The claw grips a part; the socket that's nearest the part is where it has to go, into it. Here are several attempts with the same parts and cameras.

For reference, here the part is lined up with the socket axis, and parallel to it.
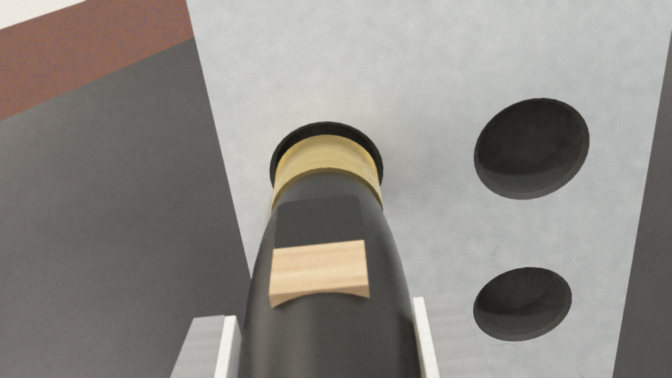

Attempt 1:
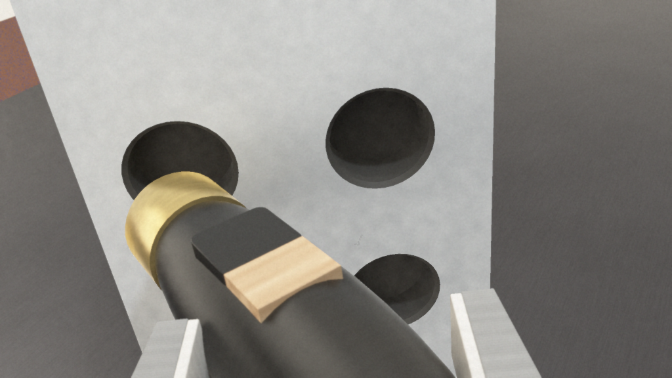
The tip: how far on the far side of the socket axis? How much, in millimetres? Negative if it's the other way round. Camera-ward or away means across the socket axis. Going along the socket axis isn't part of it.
4.3

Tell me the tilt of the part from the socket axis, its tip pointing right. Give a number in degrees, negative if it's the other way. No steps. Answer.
-25
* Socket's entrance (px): (180, 173)
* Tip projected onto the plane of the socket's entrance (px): (180, 192)
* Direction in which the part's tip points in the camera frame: [-0.58, -0.36, 0.74]

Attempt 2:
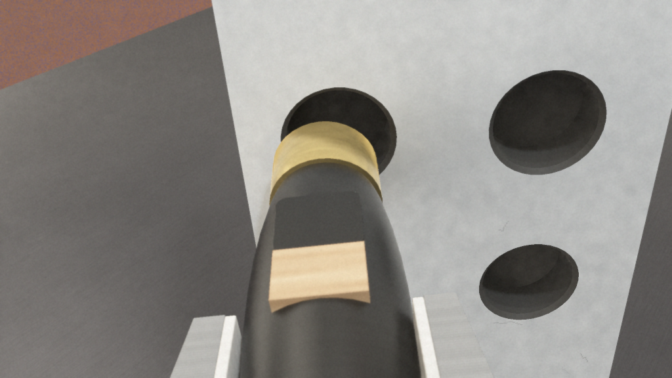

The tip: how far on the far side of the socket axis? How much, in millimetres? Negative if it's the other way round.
3.2

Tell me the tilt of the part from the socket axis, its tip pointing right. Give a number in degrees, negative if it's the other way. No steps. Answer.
0
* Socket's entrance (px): (338, 141)
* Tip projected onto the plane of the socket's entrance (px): (324, 156)
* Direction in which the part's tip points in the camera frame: [-0.03, -0.58, 0.81]

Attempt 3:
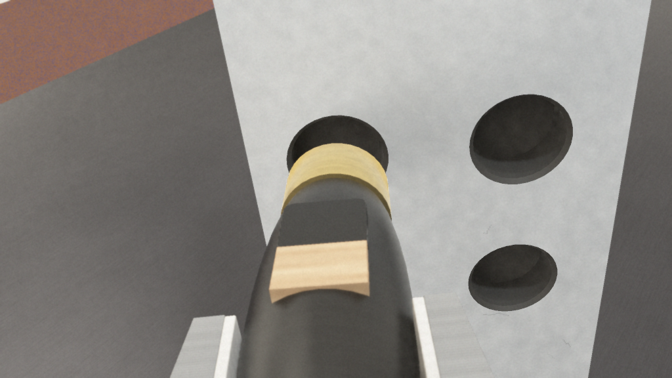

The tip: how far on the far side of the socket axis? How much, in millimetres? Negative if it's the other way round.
-3.6

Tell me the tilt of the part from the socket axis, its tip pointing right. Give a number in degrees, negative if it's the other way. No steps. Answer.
3
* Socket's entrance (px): (337, 161)
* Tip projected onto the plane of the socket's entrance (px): (335, 146)
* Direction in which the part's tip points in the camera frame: [0.02, -0.49, 0.87]

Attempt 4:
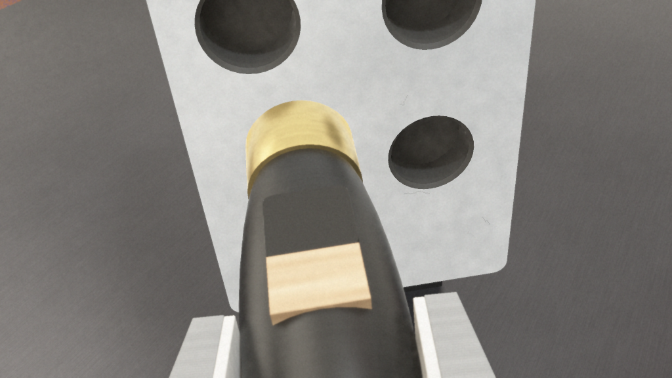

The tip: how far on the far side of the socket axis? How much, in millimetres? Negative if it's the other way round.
10.5
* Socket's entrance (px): (248, 26)
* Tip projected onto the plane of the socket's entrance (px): (286, 68)
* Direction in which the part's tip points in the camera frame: [-0.13, -0.67, 0.73]

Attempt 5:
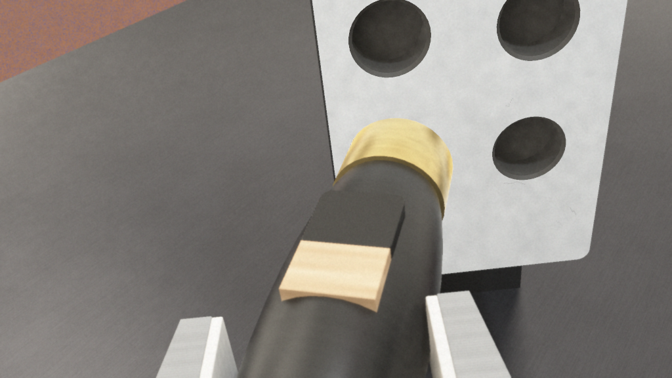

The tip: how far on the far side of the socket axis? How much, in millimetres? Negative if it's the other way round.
-1.5

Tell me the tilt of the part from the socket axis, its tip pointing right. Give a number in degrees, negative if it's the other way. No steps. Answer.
17
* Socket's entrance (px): (389, 39)
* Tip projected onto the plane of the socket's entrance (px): (371, 38)
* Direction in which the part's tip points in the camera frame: [0.25, -0.59, 0.77]

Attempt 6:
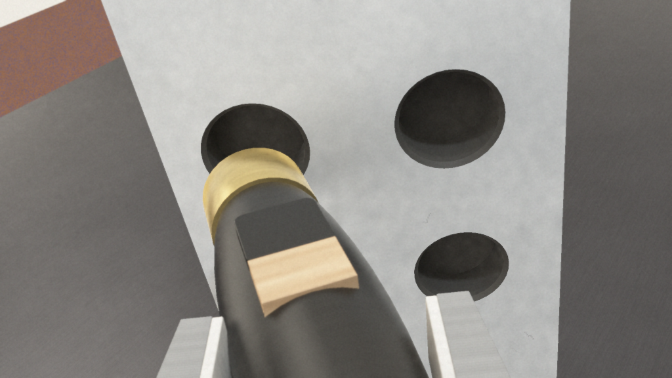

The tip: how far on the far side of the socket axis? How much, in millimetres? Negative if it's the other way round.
1.9

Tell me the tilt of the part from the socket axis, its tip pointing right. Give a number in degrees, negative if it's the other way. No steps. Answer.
-15
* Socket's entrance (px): (255, 152)
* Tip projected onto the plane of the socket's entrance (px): (258, 161)
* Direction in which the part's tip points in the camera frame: [-0.30, -0.47, 0.83]

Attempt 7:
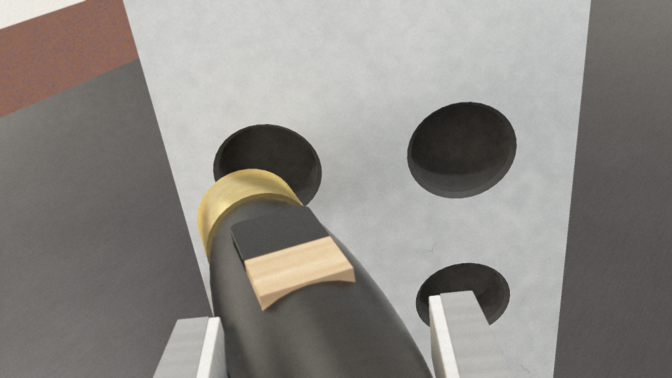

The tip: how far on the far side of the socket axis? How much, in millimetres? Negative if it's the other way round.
3.7

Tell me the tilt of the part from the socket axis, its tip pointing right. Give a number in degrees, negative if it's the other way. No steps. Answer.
-16
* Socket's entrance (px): (267, 173)
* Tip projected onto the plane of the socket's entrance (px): (252, 186)
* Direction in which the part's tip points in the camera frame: [-0.33, -0.37, 0.87]
